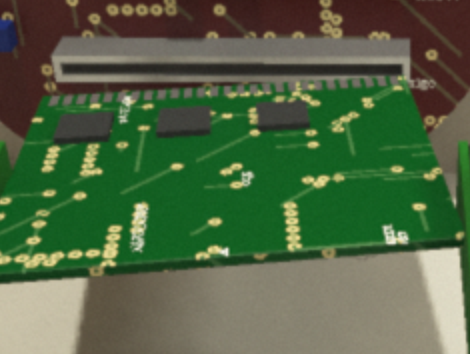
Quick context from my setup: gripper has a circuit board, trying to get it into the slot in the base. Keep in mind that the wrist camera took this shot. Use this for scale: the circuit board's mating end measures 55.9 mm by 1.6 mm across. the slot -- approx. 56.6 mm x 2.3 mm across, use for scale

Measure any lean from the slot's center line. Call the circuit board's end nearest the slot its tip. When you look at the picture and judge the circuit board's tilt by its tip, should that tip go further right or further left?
The tip should go further right.

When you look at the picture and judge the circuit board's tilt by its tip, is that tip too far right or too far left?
The tip is too far left.

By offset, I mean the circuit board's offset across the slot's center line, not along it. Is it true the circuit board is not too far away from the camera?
Yes

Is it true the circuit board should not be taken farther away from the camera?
No

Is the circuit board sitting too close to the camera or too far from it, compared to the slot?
Too close

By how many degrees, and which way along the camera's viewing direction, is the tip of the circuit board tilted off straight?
8° away from the camera
